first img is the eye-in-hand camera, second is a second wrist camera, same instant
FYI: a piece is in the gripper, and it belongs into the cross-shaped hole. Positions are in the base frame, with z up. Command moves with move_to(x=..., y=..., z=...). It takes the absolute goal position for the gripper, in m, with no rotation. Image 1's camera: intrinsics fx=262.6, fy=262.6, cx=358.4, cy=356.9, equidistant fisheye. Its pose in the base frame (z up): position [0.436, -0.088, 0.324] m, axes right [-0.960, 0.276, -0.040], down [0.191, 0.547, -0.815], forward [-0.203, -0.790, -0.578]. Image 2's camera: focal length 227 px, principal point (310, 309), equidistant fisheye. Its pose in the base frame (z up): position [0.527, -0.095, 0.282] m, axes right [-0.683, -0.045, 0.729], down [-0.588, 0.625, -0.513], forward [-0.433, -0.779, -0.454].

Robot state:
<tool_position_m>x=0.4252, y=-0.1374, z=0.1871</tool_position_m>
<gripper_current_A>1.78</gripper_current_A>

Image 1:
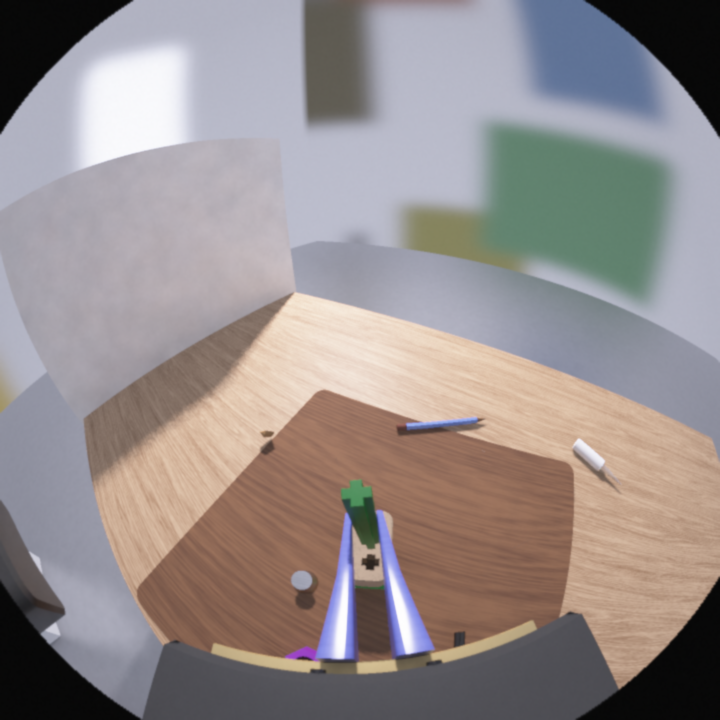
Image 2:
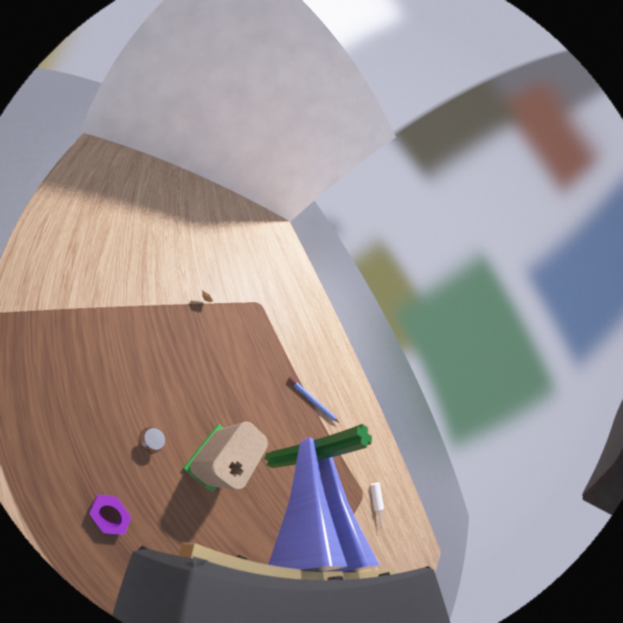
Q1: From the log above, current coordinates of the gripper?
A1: x=0.4252, y=-0.1374, z=0.1871
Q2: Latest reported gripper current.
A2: 1.78 A
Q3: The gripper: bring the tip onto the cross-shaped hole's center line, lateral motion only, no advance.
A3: move_to(x=0.4279, y=-0.1302, z=0.1871)
